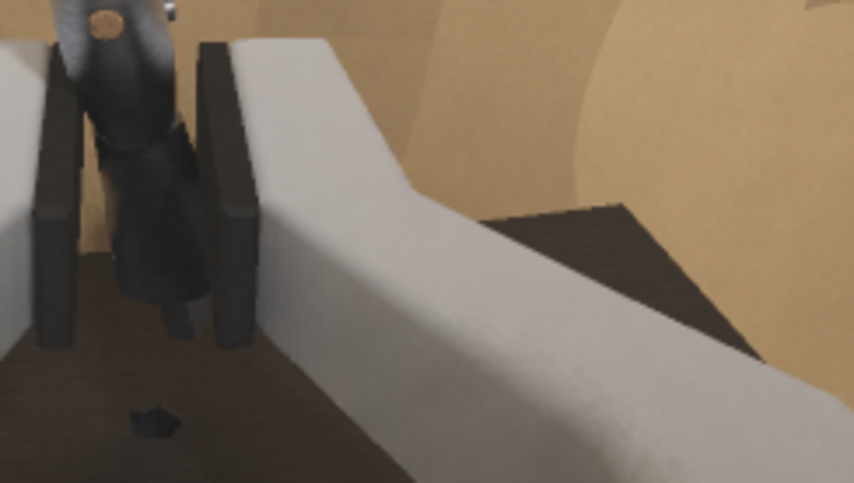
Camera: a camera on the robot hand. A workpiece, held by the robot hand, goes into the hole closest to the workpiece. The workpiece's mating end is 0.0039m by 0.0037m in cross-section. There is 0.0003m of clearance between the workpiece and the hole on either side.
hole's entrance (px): (155, 422)
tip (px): (187, 325)
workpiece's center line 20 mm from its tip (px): (148, 169)
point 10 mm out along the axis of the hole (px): (157, 325)
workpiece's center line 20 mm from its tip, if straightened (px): (192, 117)
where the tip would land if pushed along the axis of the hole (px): (185, 374)

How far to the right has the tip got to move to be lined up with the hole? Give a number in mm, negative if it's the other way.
-2.5

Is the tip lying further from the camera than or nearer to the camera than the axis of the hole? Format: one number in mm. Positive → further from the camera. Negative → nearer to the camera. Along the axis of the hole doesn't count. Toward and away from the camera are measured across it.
7.0

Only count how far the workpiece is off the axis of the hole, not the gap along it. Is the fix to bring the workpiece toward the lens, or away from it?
Toward the lens, 7.0 mm.

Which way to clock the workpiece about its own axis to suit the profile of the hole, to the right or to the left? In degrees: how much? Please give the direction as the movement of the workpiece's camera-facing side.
Hard to tell from this view: somewhere between 14 deg left and 15 deg right. I'd look again from closer, or from another side.

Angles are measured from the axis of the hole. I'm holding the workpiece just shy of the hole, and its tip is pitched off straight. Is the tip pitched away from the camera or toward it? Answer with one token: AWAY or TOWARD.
AWAY

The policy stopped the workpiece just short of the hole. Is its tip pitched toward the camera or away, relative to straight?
Its tip is pitched away from the camera.
